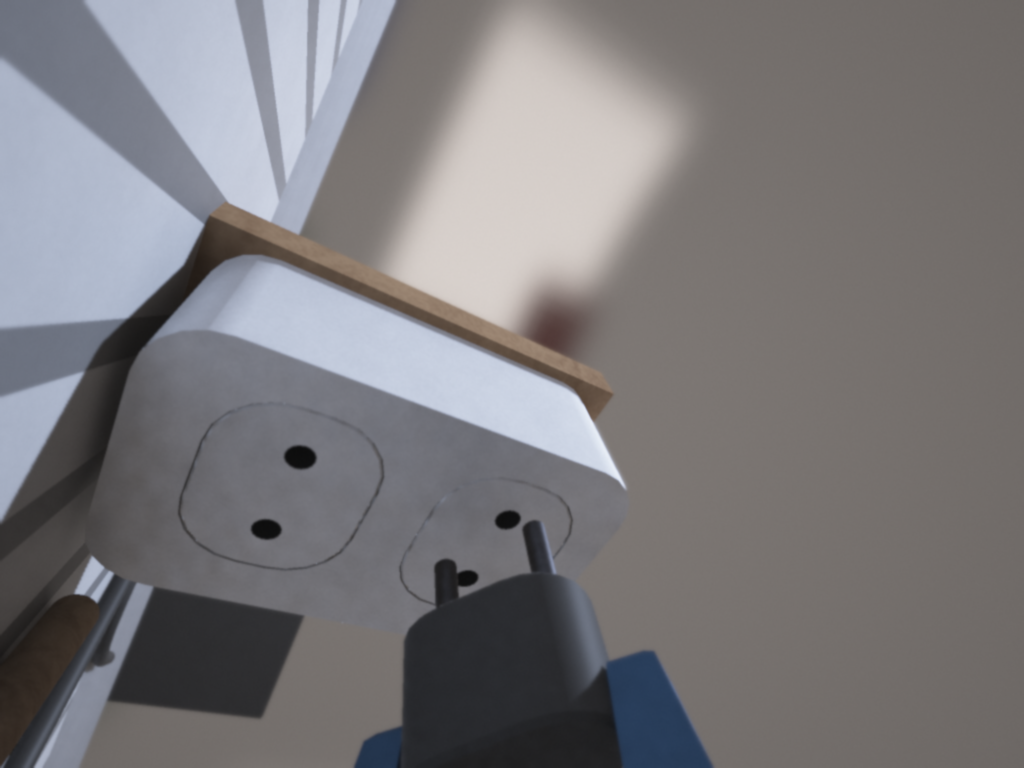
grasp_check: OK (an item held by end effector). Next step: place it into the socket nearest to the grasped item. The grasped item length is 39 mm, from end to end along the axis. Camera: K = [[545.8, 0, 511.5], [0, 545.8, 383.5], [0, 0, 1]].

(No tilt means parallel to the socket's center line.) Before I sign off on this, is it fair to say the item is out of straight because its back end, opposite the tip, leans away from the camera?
Yes
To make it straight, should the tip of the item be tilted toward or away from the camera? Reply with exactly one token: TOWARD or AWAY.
AWAY
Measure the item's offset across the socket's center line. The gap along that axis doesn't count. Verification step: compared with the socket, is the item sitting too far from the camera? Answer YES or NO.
NO
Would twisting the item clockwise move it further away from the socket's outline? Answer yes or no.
Yes
